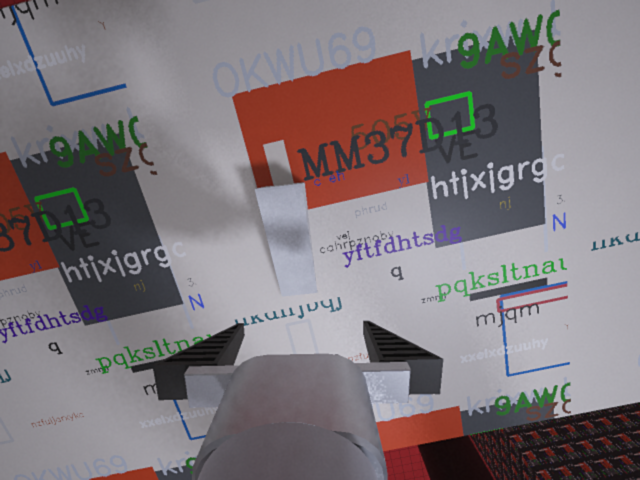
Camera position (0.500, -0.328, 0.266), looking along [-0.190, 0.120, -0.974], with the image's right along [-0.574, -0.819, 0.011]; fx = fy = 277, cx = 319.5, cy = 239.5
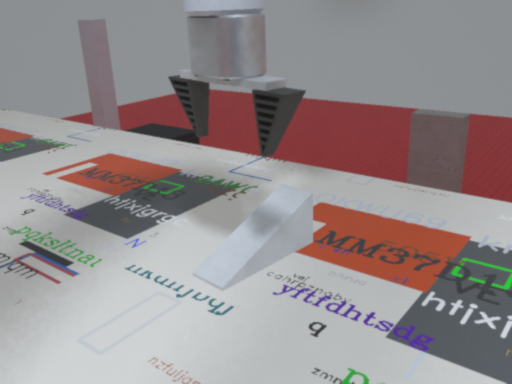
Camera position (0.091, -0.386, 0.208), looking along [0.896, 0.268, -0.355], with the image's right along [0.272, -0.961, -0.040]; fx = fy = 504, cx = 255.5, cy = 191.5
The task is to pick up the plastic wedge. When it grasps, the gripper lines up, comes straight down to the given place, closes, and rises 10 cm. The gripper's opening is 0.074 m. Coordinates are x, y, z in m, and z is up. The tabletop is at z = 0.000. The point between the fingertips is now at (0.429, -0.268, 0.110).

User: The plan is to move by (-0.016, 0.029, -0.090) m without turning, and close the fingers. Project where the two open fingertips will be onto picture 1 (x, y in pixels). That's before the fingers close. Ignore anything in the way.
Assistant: (254, 307) and (331, 305)

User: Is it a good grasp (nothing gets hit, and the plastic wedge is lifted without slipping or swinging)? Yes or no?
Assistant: No

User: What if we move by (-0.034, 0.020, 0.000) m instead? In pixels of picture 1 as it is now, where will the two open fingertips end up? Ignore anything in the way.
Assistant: (252, 382) and (364, 380)

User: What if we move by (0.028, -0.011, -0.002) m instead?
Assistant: (230, 284) and (352, 282)

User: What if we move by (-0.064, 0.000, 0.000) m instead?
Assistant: (304, 399) and (414, 397)

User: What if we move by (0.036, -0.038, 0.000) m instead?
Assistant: (257, 249) and (384, 247)
